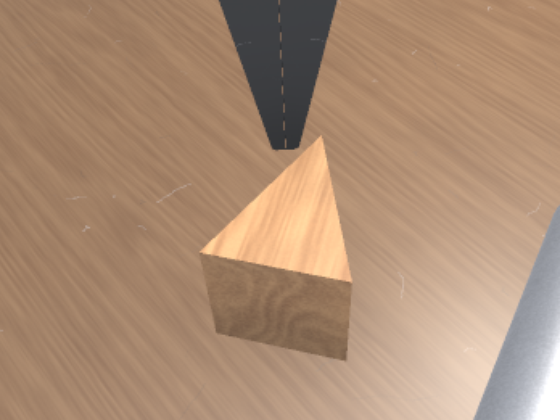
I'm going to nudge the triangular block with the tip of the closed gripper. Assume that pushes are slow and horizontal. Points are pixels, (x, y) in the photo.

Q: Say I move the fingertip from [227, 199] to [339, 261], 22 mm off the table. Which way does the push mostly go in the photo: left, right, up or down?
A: right

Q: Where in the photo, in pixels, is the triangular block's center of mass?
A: [293, 263]

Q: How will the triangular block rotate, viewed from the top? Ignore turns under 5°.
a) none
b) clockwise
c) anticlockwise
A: b
